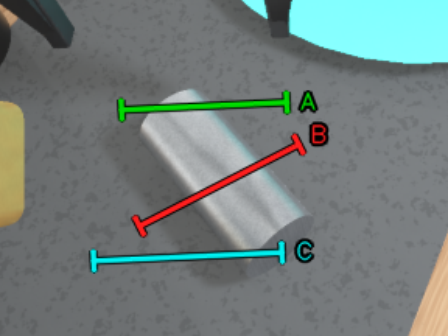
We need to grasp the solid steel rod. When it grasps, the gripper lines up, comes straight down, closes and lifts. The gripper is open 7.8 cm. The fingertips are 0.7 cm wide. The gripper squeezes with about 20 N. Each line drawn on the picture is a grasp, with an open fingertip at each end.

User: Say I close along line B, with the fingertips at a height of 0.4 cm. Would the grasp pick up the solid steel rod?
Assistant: Yes
